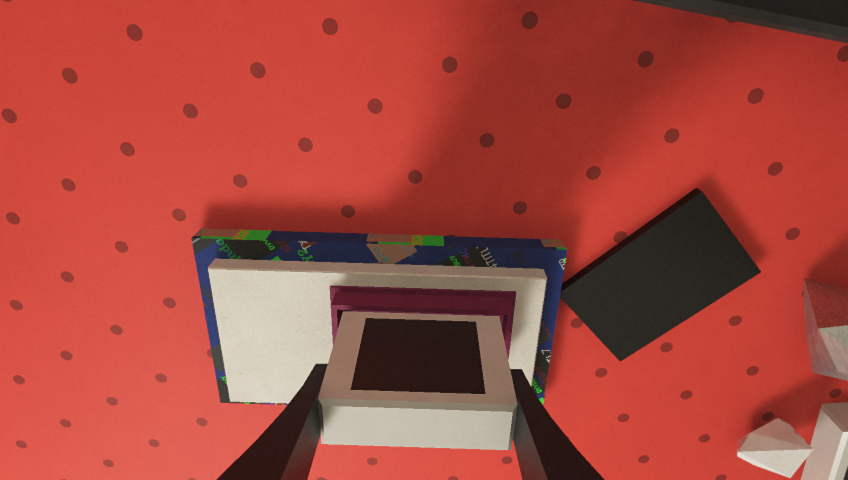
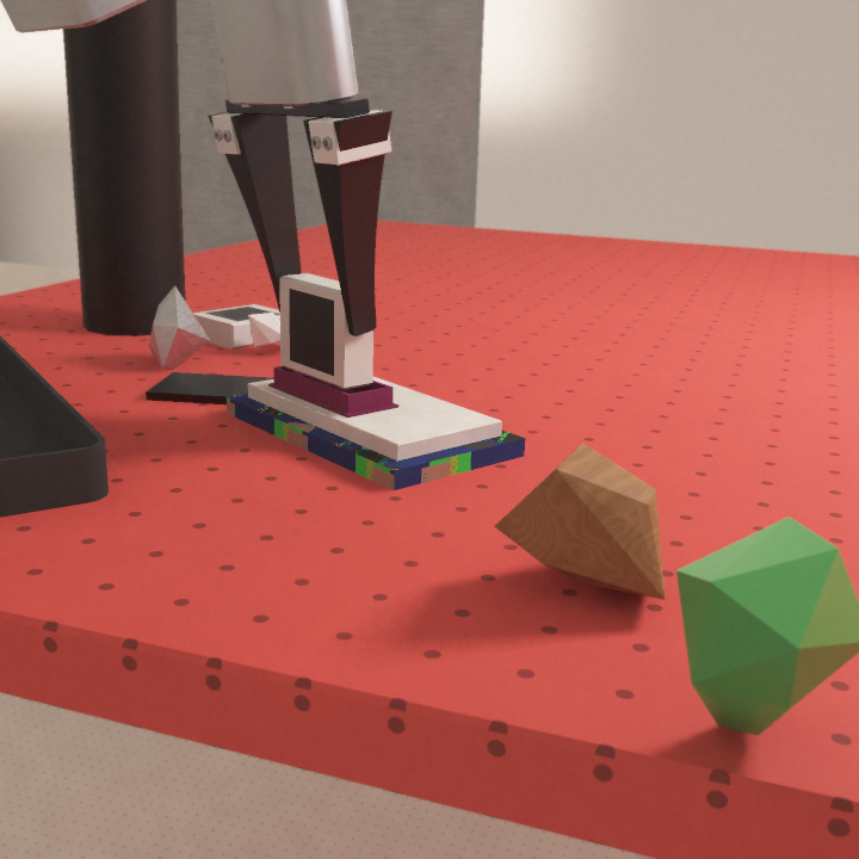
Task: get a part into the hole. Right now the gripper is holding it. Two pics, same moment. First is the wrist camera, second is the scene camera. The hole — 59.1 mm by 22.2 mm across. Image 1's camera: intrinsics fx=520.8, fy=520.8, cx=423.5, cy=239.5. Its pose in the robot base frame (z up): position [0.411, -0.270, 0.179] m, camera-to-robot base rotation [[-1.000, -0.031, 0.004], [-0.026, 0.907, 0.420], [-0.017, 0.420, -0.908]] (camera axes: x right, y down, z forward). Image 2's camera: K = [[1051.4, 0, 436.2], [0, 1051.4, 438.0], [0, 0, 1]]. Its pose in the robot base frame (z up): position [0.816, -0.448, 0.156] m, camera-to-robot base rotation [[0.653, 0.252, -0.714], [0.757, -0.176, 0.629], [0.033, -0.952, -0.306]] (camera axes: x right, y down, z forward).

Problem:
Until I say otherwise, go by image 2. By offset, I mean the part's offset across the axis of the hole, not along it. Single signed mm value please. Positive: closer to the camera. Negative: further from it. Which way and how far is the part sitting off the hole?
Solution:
2.5

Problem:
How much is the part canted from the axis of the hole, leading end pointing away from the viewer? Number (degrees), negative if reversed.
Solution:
0

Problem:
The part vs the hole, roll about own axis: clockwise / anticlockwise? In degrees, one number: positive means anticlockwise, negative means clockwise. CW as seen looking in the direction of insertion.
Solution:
0

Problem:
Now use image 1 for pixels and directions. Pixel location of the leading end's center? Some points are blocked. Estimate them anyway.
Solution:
(420, 331)

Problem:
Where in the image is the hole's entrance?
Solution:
(421, 338)

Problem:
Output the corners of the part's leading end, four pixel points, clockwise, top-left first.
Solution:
(347, 312), (494, 317), (491, 349), (349, 345)

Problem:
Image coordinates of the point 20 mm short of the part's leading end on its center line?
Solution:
(419, 368)

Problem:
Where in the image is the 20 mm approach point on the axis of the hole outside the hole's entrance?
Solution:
(419, 375)

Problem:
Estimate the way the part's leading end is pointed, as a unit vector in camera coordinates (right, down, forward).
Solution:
[0.02, -0.42, 0.91]

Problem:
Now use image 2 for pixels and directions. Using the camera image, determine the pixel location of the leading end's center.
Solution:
(325, 375)

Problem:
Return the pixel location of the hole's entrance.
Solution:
(331, 376)

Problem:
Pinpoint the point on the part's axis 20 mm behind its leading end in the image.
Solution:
(325, 335)

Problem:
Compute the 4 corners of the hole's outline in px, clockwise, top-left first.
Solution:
(279, 367), (316, 361), (387, 386), (349, 393)

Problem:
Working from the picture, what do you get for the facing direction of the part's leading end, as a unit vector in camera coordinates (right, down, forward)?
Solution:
[-0.03, 0.95, 0.31]

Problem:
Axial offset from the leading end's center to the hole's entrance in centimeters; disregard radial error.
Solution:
0.12 cm

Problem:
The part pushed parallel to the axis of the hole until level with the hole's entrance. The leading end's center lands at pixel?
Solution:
(325, 378)

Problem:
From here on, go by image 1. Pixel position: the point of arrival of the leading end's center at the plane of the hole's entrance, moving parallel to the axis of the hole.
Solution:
(420, 329)
